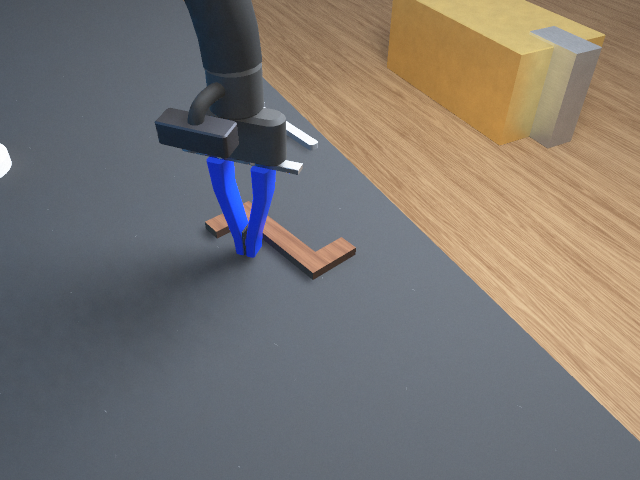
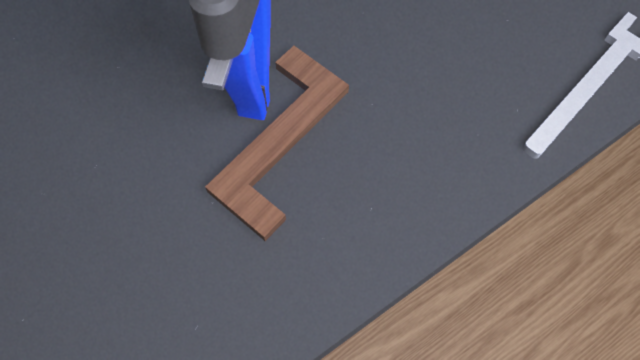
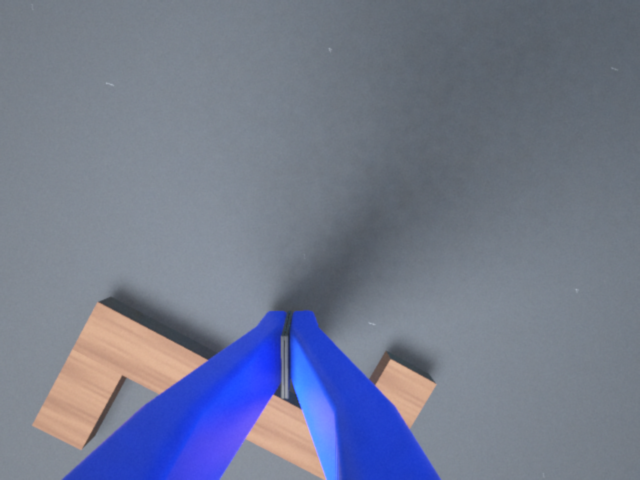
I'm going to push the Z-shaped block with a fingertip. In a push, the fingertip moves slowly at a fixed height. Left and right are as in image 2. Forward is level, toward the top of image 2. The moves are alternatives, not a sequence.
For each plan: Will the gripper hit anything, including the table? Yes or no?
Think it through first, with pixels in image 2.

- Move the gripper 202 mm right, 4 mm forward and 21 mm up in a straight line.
Path of the gripper's tip: (253, 107) to (500, 91)
Height above the table: 4 mm to 25 mm
After 13 mm, a finger hits the Z-shaped block at (279, 116).
Answer: Yes

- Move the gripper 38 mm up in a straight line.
Path of the gripper's tip: (253, 107) to (249, 80)
Height above the table: 4 mm to 42 mm
Nothing is in the way.
Answer: No

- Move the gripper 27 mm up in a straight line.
Path of the gripper's tip: (253, 107) to (250, 88)
Height above the table: 4 mm to 32 mm
Nothing is in the way.
Answer: No

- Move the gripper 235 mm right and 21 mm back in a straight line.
Path of the gripper's tip: (253, 107) to (537, 131)
Height above the table: 4 mm to 4 mm
After 12 mm, a finger hits the Z-shaped block at (277, 117).
Answer: Yes

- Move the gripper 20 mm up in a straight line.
Path of the gripper's tip: (253, 107) to (251, 93)
Height above the table: 4 mm to 24 mm
Nothing is in the way.
Answer: No
